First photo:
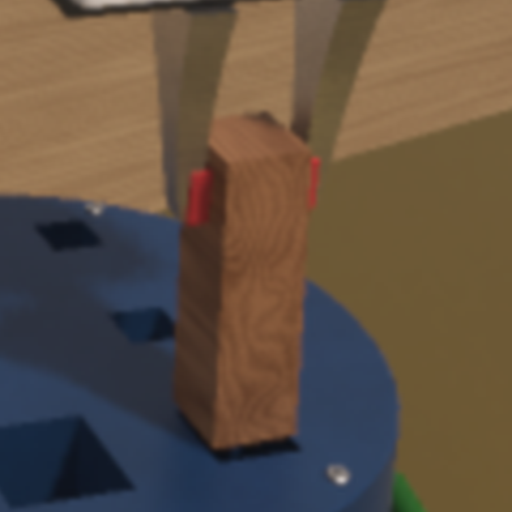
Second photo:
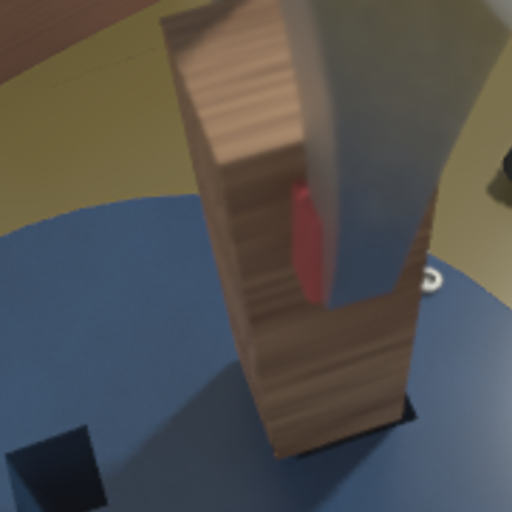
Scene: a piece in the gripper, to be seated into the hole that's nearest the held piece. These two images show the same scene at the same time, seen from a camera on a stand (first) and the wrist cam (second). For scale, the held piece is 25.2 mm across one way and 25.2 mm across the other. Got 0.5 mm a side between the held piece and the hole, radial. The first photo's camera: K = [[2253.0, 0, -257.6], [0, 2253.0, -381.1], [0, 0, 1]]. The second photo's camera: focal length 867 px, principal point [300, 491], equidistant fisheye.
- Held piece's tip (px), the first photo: [233, 416]
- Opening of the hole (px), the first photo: [238, 430]
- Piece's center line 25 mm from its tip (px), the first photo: [237, 336]
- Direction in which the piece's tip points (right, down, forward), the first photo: [0.00, 0.97, 0.23]
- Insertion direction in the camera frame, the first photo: [-0.02, 0.98, 0.22]
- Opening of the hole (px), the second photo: [332, 383]
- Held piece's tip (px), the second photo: [317, 383]
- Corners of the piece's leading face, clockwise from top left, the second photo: [236, 349], [354, 311], [401, 418], [276, 460]
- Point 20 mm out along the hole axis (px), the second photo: [330, 333]
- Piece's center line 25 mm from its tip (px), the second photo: [313, 320]
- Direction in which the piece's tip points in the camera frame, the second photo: [0.04, 0.31, 0.95]
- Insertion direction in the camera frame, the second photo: [0.05, 0.33, 0.94]
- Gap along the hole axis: 2.5 mm
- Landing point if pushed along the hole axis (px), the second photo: [317, 388]
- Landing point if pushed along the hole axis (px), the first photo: [232, 424]
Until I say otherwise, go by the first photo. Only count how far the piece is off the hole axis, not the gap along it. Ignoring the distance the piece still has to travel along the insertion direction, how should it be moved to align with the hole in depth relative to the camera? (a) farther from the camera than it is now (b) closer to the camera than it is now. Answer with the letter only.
b
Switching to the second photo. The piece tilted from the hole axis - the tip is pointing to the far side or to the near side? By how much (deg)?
1 deg to the far side
